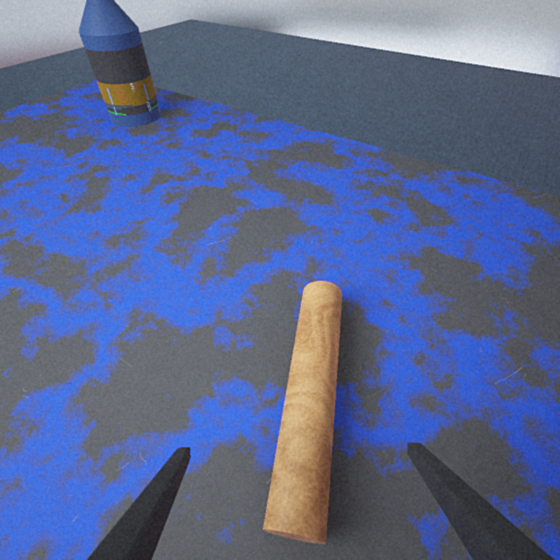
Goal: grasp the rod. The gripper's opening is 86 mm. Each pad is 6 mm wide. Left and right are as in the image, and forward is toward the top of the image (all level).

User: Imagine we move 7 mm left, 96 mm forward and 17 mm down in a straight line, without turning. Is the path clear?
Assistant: Yes.
